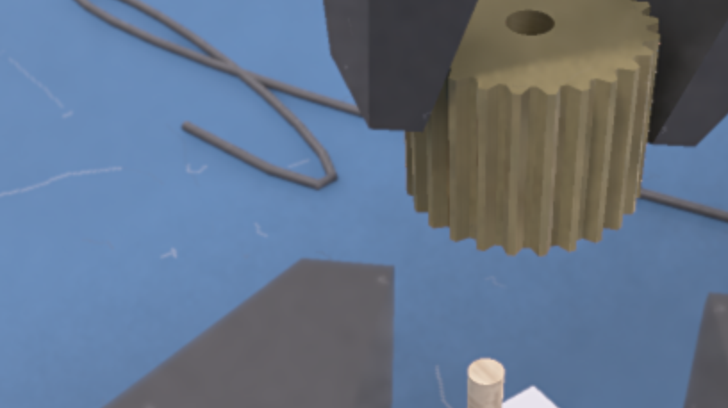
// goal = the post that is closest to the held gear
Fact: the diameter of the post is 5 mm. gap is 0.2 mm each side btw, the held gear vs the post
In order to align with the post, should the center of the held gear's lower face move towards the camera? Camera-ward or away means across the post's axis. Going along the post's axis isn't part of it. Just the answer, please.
yes
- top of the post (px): (486,371)
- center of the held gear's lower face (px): (523,180)
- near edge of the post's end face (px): (485,384)
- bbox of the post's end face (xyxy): [468, 358, 504, 384]
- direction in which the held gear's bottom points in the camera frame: [-0.03, 0.72, 0.69]
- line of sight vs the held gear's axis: 53°
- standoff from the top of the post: 0.0325 m
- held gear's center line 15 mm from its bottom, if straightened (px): (530,74)
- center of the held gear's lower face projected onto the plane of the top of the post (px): (511,368)
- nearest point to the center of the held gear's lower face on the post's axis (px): (494,183)
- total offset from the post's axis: 0.0036 m
